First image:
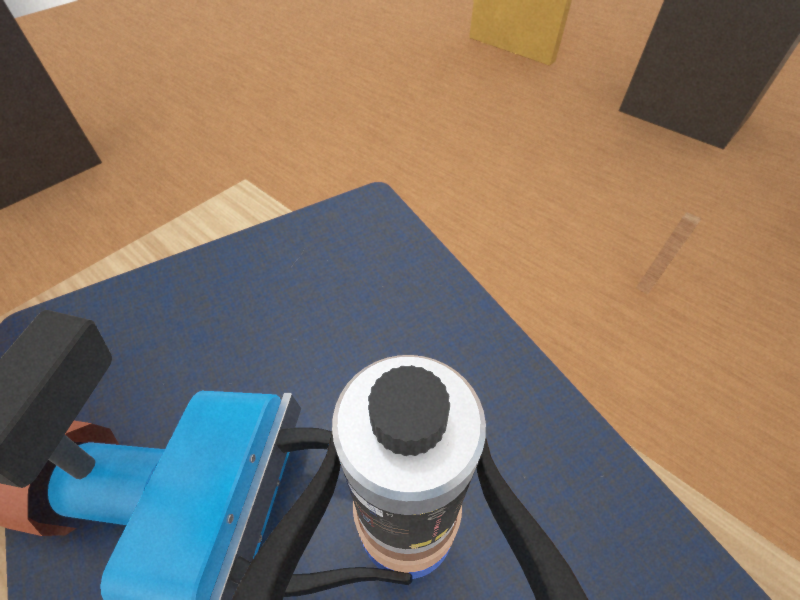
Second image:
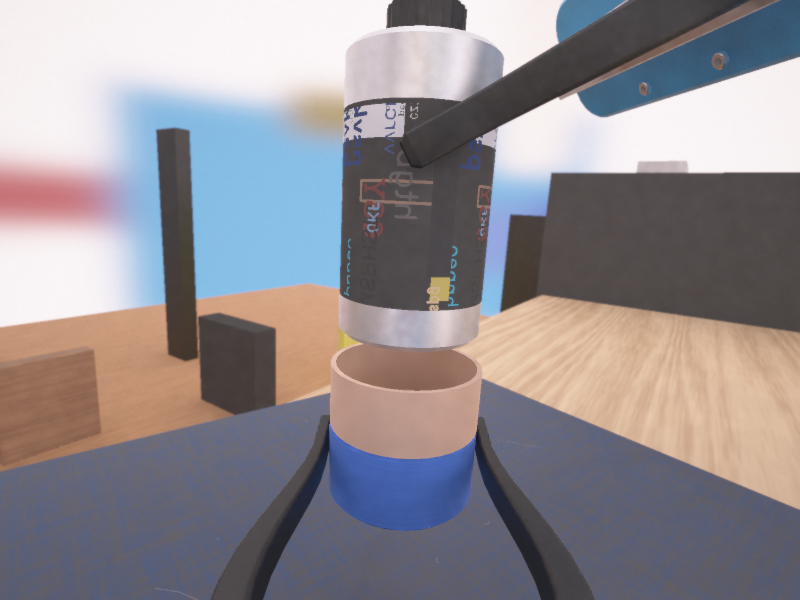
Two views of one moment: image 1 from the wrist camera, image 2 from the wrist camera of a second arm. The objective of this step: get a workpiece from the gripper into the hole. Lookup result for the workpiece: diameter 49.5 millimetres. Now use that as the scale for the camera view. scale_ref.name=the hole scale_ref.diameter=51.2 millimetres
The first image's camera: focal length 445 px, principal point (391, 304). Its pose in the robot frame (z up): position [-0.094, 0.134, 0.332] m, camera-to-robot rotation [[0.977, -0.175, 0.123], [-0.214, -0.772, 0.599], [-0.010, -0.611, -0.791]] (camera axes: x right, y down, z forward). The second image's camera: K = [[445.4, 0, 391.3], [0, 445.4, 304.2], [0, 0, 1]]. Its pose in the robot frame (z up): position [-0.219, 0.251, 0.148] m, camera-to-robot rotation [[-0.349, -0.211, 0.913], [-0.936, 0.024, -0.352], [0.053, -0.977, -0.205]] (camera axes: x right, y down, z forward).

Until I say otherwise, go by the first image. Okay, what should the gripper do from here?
It's lined up and straight, so slide it straight in.
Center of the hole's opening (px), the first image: (407, 502)
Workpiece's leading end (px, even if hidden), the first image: (407, 496)
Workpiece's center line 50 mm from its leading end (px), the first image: (407, 461)
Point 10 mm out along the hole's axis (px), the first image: (407, 497)
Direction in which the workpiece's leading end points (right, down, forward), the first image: [0.02, 0.62, 0.79]
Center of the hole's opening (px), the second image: (406, 362)
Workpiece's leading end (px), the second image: (408, 331)
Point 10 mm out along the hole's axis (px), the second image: (407, 335)
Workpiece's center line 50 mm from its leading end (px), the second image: (416, 187)
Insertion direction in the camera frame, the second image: [-0.05, 0.97, 0.22]
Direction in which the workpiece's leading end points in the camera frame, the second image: [-0.05, 0.97, 0.22]
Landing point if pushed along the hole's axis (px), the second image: (406, 362)
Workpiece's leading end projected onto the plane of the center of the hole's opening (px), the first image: (407, 502)
